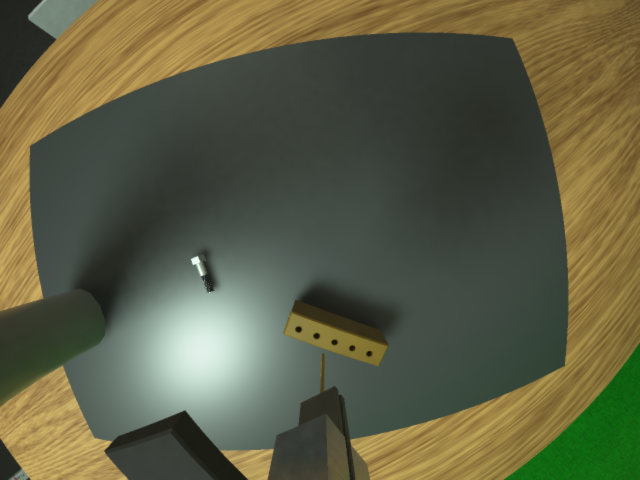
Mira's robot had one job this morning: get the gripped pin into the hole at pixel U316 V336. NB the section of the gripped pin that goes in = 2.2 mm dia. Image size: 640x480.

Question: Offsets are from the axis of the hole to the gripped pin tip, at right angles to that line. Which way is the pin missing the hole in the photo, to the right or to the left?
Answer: It's missing it to the right.
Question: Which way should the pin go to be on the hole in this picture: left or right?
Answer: left
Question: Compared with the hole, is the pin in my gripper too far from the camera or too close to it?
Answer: It's too close to the camera.
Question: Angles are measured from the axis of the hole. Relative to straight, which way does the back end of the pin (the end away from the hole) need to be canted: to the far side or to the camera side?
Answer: Camera side
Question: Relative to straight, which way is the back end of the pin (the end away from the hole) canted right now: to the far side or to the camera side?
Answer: Far side
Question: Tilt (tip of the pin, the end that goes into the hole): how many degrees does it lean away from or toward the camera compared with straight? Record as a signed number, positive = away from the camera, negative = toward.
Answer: -1.8°
